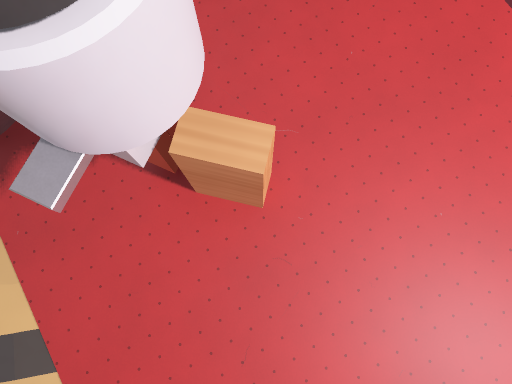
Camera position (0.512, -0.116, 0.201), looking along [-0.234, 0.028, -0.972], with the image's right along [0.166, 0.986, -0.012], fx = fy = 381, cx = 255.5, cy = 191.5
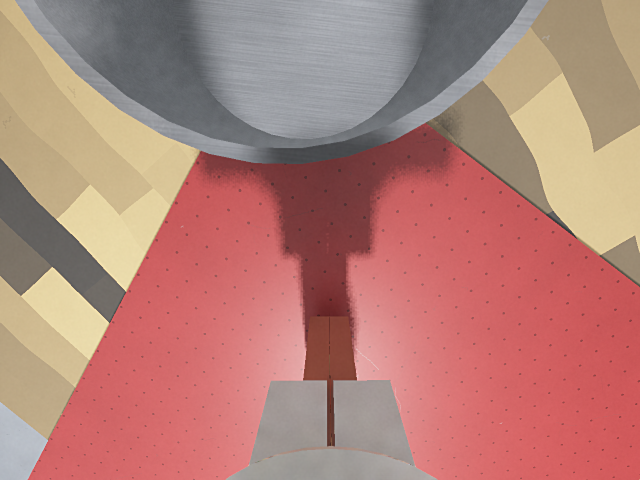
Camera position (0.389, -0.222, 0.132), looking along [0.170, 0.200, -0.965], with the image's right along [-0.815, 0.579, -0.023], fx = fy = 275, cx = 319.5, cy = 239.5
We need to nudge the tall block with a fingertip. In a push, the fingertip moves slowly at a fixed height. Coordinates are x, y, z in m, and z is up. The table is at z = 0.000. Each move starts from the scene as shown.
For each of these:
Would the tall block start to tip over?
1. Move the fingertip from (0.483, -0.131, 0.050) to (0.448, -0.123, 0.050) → Yes.
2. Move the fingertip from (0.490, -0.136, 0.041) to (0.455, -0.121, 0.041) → Yes.
